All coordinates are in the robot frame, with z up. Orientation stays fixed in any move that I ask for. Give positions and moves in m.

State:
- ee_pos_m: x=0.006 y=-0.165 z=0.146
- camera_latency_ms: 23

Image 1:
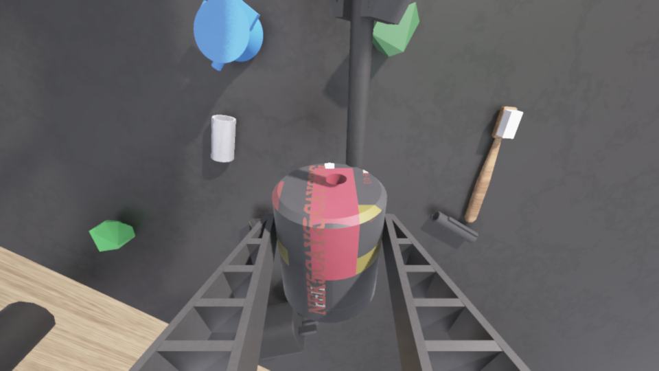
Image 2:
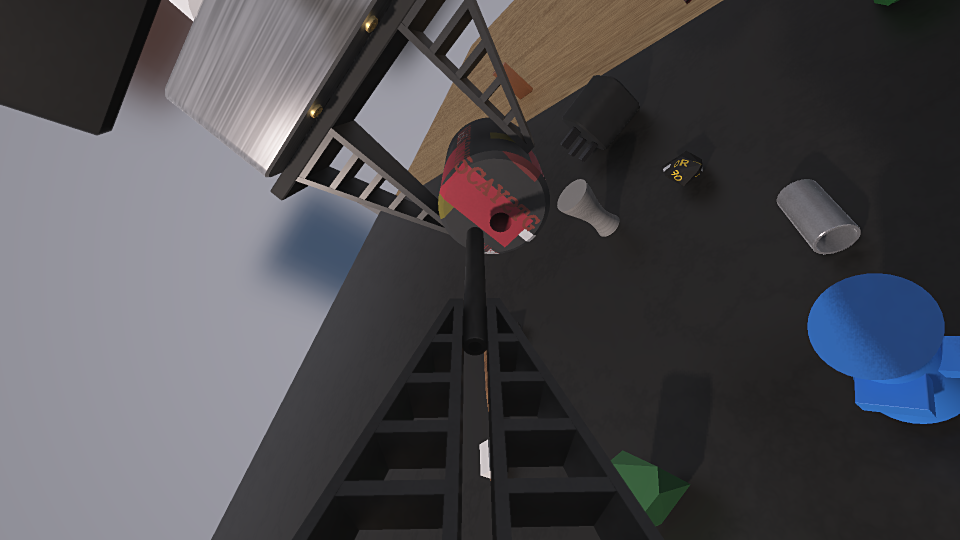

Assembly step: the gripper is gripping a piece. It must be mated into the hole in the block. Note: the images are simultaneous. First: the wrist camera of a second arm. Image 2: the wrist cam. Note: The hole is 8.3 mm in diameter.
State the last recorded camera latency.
23 ms
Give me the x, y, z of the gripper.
x=0.006 y=-0.165 z=0.146
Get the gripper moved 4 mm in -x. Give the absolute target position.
x=0.002 y=-0.165 z=0.146
